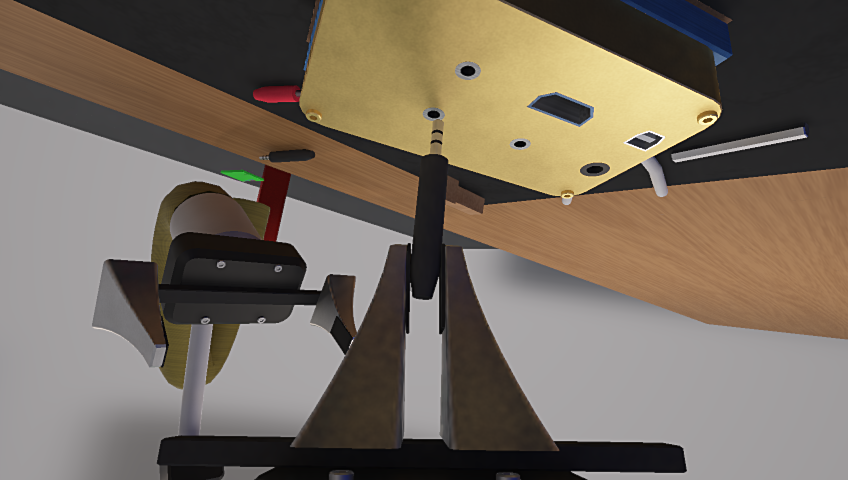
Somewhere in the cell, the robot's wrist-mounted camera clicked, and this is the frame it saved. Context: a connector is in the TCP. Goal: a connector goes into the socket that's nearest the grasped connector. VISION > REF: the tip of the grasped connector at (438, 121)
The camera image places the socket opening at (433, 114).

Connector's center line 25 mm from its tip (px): (431, 194)
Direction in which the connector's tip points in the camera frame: [0.09, -0.94, 0.33]
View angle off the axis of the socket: 54°
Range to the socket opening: 14.4 cm

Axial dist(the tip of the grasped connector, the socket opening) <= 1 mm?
No
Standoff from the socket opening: 3 mm
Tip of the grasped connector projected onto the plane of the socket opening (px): (439, 113)
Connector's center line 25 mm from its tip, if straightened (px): (431, 194)

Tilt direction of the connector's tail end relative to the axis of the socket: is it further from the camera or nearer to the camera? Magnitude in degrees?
0°

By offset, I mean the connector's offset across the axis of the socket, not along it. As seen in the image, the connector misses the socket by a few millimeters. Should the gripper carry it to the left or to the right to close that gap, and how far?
To the left, 2 mm

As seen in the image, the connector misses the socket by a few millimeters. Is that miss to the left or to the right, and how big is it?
To the right, 2 mm

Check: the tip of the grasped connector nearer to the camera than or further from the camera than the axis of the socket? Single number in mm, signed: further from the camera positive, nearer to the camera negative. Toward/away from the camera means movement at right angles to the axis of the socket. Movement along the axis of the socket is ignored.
-1
